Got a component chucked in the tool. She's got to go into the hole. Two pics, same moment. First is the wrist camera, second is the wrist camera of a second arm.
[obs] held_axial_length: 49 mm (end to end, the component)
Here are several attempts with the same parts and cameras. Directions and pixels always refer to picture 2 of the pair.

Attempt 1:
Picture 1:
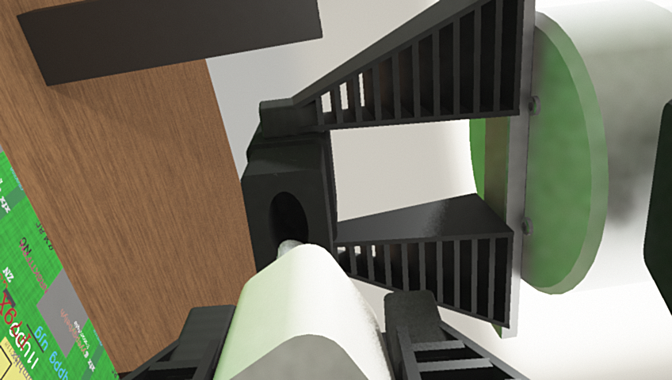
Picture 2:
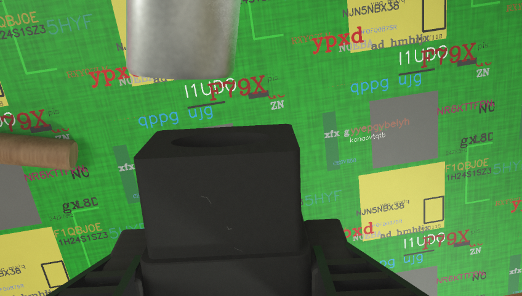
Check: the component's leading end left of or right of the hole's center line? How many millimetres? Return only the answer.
5.2 mm left

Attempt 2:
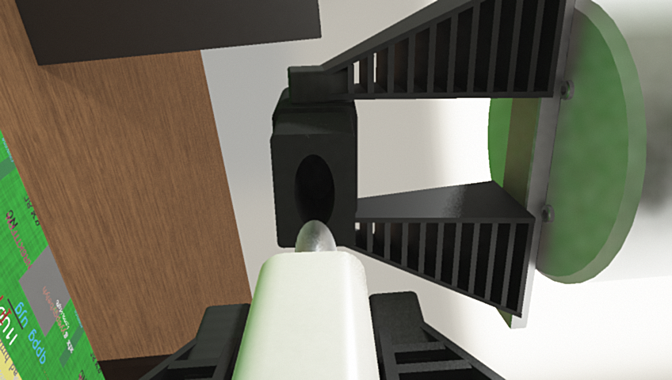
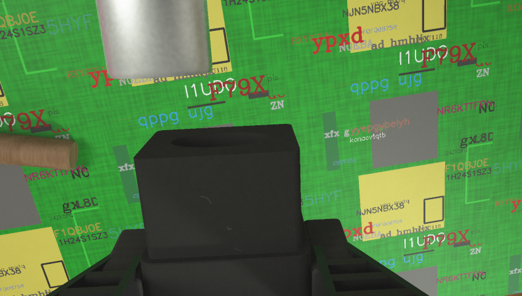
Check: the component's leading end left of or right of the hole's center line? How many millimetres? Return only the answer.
9.1 mm left

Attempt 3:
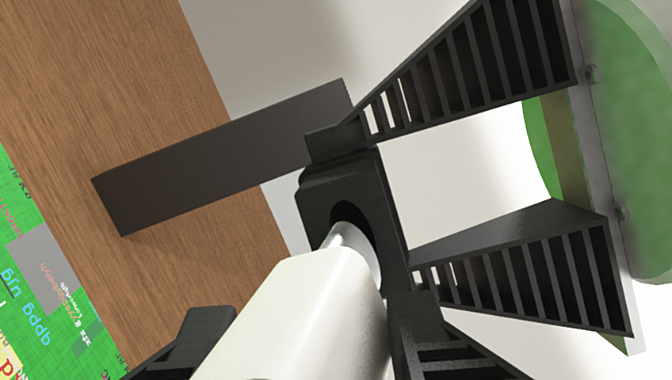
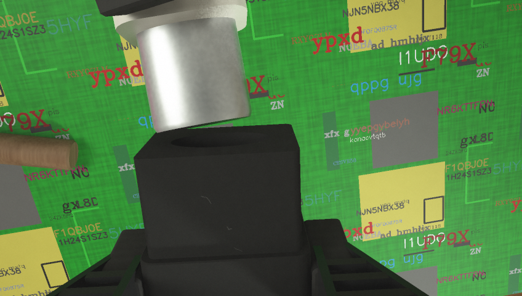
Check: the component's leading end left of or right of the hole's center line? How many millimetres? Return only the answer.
2.7 mm left

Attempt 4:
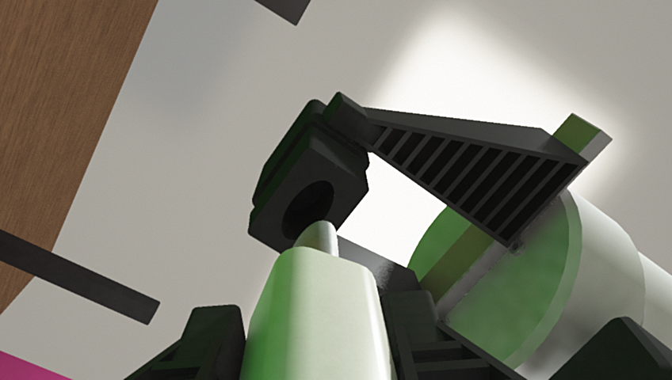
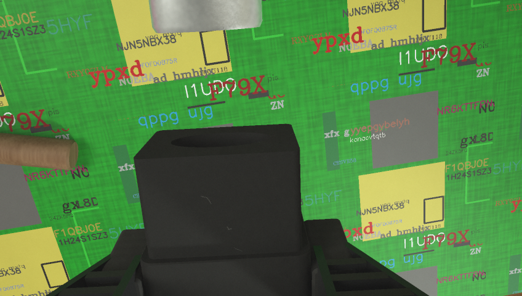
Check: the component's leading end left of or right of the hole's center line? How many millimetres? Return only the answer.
0.4 mm left

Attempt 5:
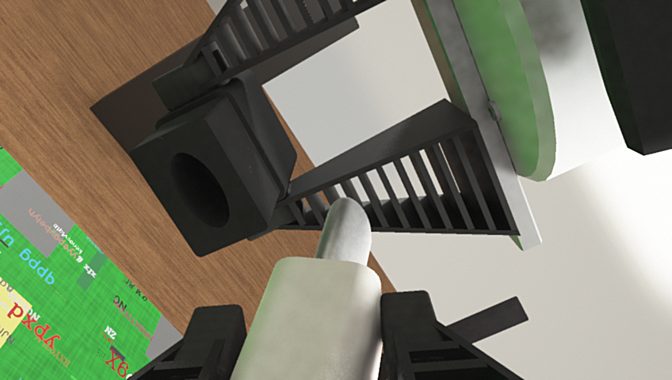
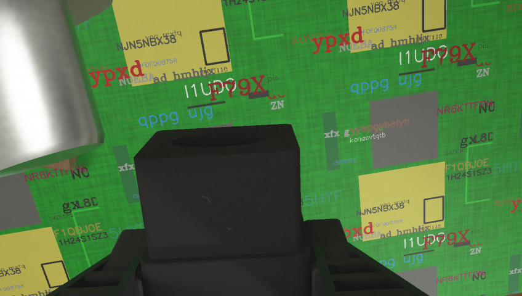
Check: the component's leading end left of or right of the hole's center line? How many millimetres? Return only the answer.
24.2 mm left

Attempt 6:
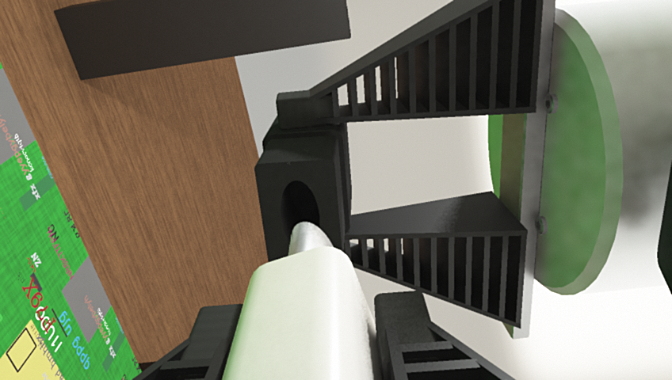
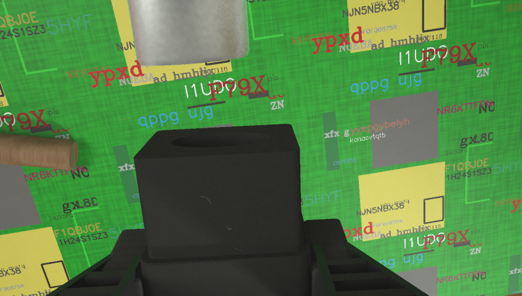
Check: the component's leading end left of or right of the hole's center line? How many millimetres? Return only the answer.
3.0 mm left
